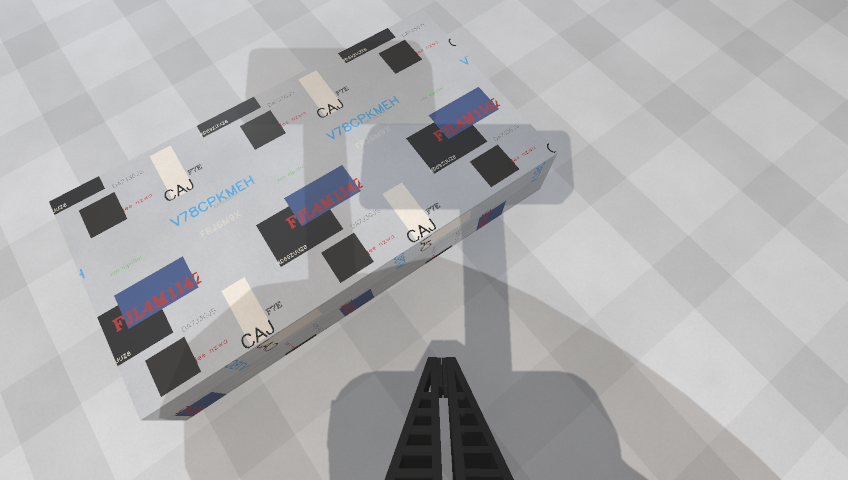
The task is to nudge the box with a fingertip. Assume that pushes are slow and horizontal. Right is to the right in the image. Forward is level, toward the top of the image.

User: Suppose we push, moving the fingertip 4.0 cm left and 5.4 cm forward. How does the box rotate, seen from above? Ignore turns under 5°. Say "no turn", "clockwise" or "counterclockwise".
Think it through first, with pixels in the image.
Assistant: The push goes from [441, 362] to [334, 217].
In the image, it goes mostly up.
The center of mass is at [316, 194].
The push's line passes through the center of mass.
Pushing up, through the center of mass, slides it with almost no turn.
Answer: no turn
